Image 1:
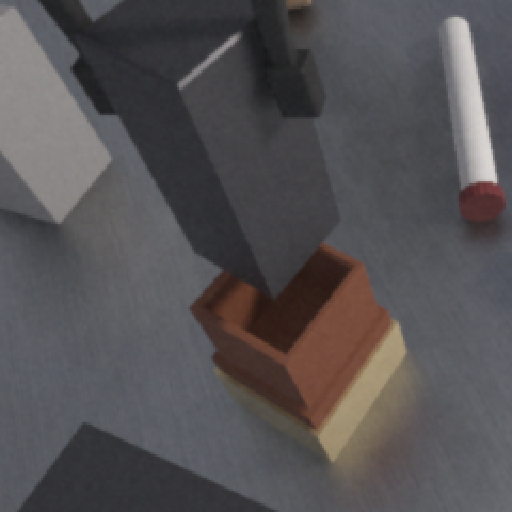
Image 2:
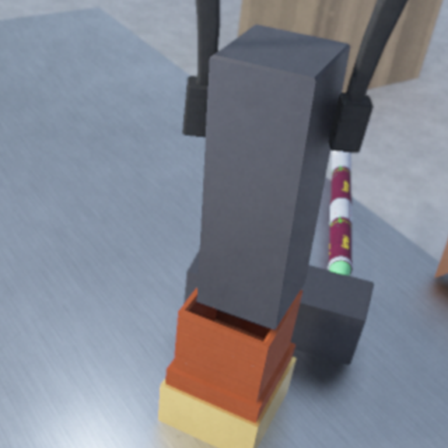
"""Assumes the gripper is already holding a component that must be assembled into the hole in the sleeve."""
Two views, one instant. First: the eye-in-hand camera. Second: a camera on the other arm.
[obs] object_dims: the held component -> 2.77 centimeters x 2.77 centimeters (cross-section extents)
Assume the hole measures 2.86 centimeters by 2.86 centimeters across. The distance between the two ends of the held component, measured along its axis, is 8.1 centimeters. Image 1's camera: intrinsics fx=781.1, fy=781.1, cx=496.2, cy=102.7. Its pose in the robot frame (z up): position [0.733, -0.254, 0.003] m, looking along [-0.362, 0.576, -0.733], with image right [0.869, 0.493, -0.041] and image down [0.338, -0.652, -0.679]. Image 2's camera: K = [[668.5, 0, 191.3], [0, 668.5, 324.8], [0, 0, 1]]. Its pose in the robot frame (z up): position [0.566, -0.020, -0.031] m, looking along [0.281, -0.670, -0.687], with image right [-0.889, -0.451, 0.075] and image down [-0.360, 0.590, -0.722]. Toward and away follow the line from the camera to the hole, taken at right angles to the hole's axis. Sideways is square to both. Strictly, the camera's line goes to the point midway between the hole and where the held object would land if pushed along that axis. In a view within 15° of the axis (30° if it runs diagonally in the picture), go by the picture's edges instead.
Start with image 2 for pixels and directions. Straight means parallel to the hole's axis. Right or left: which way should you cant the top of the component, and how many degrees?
Right, 2.5 degrees
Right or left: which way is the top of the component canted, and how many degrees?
Left, 2.5 degrees
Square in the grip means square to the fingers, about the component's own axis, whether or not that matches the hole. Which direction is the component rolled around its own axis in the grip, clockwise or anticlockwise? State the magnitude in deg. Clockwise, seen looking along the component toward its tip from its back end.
Clockwise, 25.7°
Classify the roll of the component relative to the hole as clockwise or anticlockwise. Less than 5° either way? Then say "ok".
ok
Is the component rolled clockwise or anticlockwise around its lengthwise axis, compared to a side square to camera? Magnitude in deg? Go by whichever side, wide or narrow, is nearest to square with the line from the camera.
Clockwise, 19.0°
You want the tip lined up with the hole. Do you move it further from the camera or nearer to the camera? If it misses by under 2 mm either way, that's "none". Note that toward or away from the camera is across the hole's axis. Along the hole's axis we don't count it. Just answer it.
Further
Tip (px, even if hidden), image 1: (269, 237)
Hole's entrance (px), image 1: (277, 285)
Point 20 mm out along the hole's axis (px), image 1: (258, 245)
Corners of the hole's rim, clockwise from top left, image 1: (272, 226), (350, 266), (283, 352), (202, 304)
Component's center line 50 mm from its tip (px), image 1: (220, 118)
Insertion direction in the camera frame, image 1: [0.04, 0.68, 0.73]
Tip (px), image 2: (252, 293)
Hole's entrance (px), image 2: (242, 300)
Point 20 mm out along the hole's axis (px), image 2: (249, 255)
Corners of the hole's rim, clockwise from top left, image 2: (222, 265), (293, 292), (264, 339), (188, 309)
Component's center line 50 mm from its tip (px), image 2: (269, 157)
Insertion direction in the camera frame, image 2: [-0.08, 0.72, 0.69]
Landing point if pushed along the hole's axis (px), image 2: (247, 316)
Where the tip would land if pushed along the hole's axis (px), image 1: (279, 258)
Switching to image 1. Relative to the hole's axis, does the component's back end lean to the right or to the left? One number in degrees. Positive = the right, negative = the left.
+1.3
